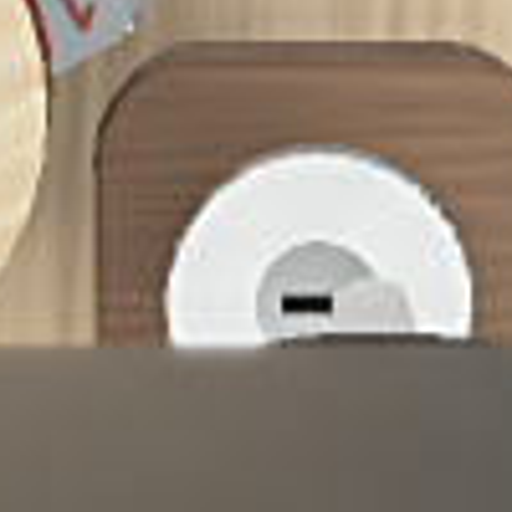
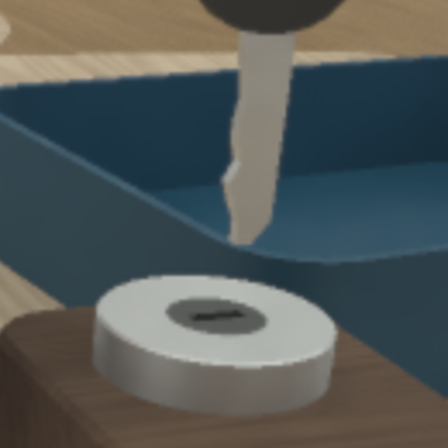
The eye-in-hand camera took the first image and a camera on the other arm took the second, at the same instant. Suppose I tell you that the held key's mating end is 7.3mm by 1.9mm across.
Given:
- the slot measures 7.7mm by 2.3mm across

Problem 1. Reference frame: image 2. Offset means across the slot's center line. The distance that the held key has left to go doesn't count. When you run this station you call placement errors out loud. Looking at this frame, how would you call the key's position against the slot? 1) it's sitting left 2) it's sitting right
2

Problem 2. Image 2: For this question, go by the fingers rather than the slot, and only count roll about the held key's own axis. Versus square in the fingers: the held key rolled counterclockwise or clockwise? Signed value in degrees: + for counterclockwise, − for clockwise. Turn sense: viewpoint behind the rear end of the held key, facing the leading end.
0

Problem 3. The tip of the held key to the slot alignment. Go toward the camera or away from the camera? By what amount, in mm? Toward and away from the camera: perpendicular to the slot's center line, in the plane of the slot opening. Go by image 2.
Toward, 5.1 mm
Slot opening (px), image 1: [319, 304]
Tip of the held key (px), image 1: [363, 287]
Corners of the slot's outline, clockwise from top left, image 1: [281, 293], [356, 293], [356, 315], [281, 315]
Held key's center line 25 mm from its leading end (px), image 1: [376, 342]
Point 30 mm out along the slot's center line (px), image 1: [326, 371]
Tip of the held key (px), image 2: [239, 242]
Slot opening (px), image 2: [216, 316]
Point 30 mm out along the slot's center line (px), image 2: [245, 89]
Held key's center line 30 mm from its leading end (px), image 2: [270, 11]
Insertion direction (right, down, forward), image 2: [-0.06, 0.89, 0.46]
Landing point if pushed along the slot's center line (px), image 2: [231, 304]
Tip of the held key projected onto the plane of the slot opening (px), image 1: [359, 271]
